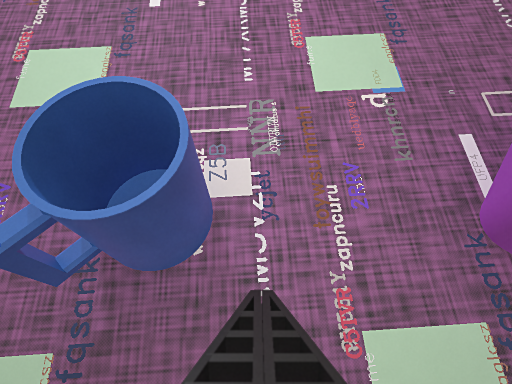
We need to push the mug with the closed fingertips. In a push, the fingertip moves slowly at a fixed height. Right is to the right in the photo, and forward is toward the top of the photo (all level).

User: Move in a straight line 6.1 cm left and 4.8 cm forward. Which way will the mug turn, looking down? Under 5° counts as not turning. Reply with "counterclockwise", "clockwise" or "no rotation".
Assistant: no rotation

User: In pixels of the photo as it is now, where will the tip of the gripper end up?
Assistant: (132, 195)
